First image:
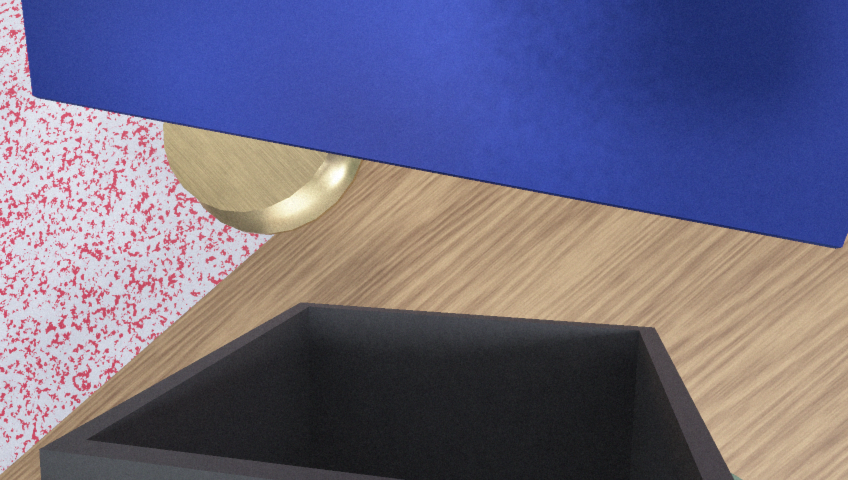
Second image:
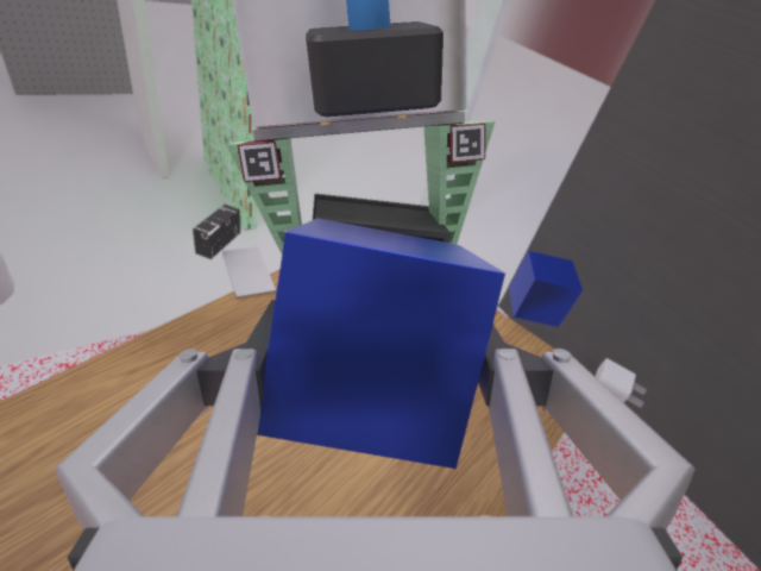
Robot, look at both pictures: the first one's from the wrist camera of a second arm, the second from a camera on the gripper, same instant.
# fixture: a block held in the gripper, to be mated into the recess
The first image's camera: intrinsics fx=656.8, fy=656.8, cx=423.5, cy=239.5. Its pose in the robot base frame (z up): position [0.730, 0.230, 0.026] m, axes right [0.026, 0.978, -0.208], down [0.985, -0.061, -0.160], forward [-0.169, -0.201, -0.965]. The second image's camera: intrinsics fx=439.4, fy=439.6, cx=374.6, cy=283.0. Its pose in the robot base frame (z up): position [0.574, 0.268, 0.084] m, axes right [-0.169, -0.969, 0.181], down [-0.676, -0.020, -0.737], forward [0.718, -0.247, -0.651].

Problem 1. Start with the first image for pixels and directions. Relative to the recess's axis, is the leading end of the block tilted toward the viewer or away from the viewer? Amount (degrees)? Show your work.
If it were straight, the block would be seen about 94° from end-on
It's seen about 80° from end-on
Its back end leans 94 - 80 = 14° toward the viewer, so its leading end points away from the viewer
Answer: Away, 14°
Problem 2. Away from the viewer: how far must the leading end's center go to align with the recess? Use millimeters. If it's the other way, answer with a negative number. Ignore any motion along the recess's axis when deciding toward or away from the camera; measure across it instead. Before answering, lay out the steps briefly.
The first image: leading end at (470, 101), recess at (433, 371)
The second image: leading end at (375, 300), recess at (375, 288)
Let g be the gap along the axis, d the offset away from the first image's camera, and s the offset to the right in the first image
s ≈ 3.6 mm
In the first image it looks 29.4 mm out along the axis: 0.95 g + 0.32 d - 0.01 s = 29.4
In the second image it looks 5.1 mm out along the axis: 0.46 g + 0.87 d - 0.17 s = 5.1
Solving: g = 35.0 mm, d = -11.9 mm
Answer: +11.9
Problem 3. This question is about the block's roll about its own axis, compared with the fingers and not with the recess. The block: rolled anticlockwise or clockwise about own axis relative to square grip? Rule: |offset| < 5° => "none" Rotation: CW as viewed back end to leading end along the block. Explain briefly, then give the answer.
Across its leading end, its midline runs from (232, 62) to (755, 147)
Square in the fingers, that would run from (210, 68) to (741, 135)
So it's rolled about 11° clockwise
Answer: Clockwise
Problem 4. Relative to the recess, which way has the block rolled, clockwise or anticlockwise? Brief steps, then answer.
Across its leading end, its midline runs from (232, 62) to (755, 147)
Matched to the recess, that would run from (224, 64) to (751, 143)
So it's rolled about 3° clockwise
Answer: Clockwise
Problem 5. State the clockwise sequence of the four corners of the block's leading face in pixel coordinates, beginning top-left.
(32, 98), (331, 45), (718, 102), (840, 251)
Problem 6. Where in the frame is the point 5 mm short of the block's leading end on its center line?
(476, 54)
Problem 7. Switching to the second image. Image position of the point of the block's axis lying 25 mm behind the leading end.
(375, 317)
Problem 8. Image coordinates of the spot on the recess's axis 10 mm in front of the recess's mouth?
(377, 297)
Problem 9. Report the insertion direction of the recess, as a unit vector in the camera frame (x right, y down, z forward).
[-0.11, -0.43, 0.89]
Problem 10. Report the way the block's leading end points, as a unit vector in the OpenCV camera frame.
[0.00, -0.20, 0.98]
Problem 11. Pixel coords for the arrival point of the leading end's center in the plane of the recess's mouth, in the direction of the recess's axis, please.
(367, 267)
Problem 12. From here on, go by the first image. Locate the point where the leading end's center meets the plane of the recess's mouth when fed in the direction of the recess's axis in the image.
(461, 405)
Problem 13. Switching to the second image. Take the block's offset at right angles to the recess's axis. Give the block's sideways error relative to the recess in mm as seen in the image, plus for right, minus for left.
-1.4 mm
